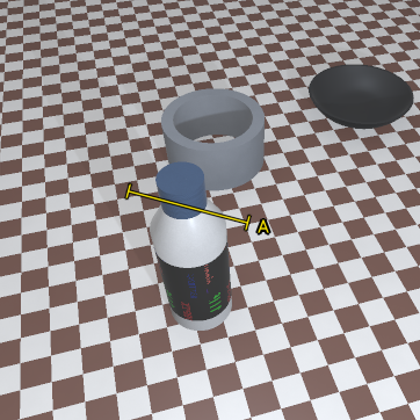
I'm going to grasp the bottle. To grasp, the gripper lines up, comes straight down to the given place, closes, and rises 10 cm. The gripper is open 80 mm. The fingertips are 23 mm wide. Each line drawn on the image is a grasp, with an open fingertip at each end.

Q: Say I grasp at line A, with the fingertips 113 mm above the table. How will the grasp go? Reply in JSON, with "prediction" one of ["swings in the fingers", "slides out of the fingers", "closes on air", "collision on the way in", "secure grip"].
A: {"prediction": "secure grip"}
